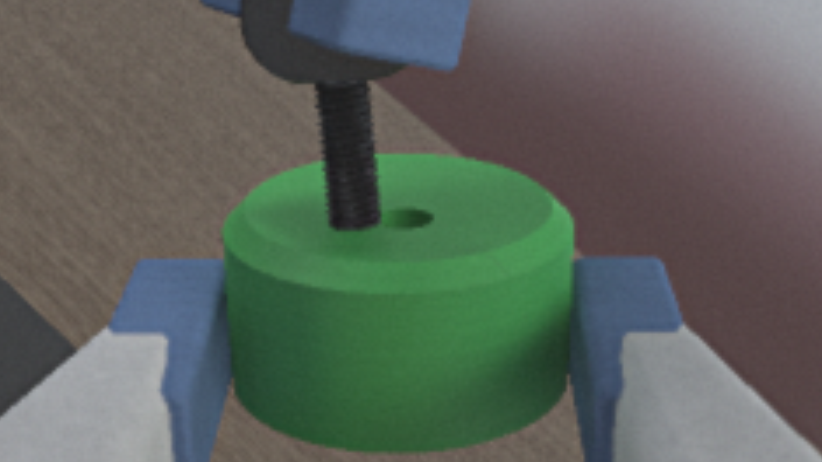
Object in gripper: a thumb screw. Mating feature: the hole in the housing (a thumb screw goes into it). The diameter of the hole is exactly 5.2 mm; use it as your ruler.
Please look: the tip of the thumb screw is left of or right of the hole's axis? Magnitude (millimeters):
Left, 4.5 mm
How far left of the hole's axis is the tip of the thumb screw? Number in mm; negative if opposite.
4.5
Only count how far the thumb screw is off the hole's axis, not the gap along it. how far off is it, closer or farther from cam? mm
closer, 2.6 mm
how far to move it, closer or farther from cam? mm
farther, 2.6 mm
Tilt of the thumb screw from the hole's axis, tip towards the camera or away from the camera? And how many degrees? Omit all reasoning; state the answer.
Towards, 4°
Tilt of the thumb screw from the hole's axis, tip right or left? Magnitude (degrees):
Right, 4°
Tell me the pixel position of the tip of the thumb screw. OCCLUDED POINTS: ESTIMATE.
(355, 223)
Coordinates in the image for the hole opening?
(405, 218)
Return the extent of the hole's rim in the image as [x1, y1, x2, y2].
[376, 208, 433, 229]
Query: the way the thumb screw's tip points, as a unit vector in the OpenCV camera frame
[0.06, 0.92, 0.39]
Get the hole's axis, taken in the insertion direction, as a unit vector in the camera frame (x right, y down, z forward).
[-0.01, 0.90, 0.45]
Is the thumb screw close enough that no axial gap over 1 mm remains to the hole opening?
Yes
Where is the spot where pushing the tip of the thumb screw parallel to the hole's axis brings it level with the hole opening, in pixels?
(355, 229)
